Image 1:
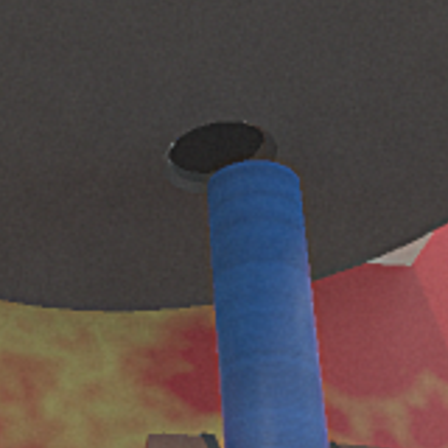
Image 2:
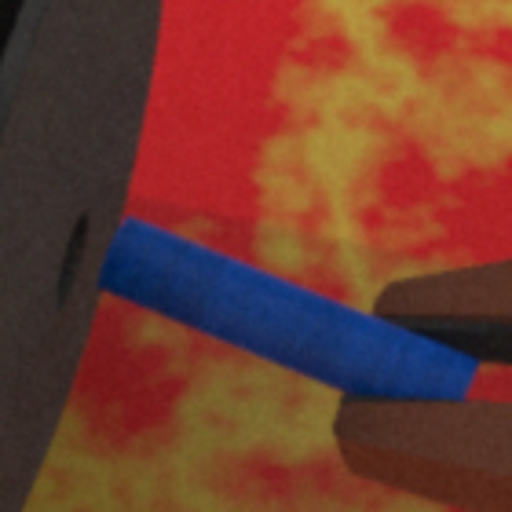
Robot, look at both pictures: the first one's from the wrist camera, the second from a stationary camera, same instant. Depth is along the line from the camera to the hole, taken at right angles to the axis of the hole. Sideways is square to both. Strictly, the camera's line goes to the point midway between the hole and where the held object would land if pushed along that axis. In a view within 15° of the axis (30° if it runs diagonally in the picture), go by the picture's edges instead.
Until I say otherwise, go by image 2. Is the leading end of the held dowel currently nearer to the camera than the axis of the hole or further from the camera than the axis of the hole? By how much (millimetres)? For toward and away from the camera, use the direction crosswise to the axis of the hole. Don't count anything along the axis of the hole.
further, 1 mm
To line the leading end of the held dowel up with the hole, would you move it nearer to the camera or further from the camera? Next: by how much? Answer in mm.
nearer, 1 mm
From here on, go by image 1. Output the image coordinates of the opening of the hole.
(218, 158)
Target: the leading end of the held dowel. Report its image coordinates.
(252, 186)
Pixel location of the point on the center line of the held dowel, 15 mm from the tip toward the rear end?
(263, 308)
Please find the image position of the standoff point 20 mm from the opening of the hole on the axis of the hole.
(259, 311)
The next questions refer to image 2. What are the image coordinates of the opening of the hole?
(71, 261)
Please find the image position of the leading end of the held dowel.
(114, 252)
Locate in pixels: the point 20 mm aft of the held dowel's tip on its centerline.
(280, 321)
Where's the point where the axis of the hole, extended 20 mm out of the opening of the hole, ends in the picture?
(245, 308)
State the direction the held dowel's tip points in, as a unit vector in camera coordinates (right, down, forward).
[-0.88, -0.39, 0.28]
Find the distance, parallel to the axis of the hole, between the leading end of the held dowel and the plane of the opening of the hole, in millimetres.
4 mm
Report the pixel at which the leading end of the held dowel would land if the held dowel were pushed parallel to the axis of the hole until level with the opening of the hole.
(79, 242)
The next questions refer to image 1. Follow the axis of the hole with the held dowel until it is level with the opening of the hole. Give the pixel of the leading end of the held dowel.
(244, 157)
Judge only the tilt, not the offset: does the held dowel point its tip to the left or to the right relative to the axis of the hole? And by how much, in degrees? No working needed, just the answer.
right, 8 deg
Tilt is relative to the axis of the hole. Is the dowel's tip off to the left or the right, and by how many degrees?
The right, 8°
